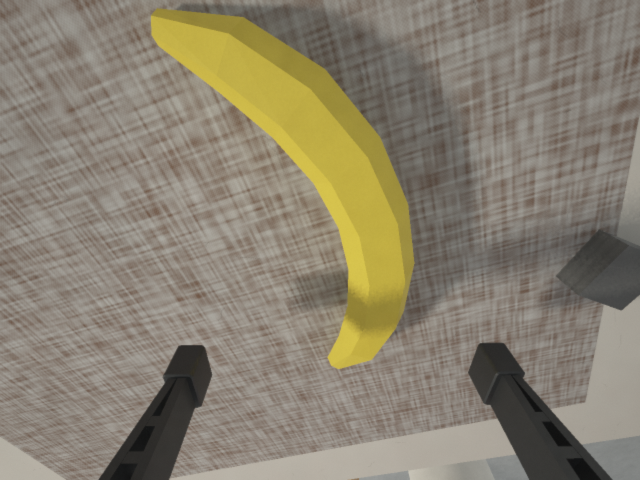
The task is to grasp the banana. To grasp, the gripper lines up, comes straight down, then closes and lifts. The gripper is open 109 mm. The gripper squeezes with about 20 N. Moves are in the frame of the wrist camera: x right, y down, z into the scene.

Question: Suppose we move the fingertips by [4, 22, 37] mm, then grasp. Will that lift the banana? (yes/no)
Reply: no

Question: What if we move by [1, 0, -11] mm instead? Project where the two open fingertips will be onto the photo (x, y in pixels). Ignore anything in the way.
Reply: [200, 373] and [489, 370]

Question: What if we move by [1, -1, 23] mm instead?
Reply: [228, 339] and [450, 337]
